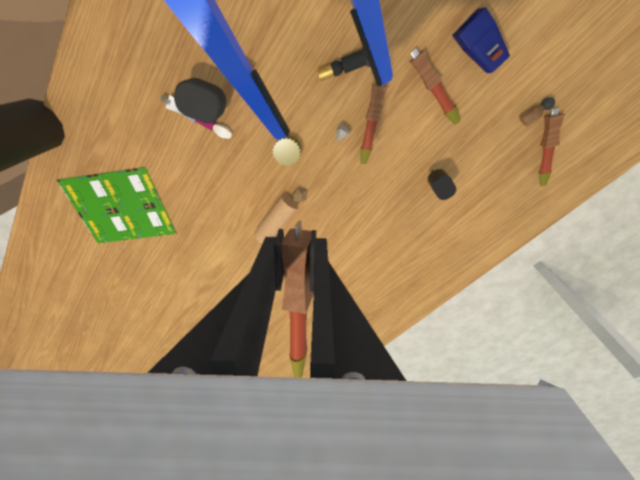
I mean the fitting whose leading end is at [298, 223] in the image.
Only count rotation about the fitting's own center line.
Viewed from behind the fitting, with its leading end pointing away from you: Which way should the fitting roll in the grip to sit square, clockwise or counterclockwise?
clockwise
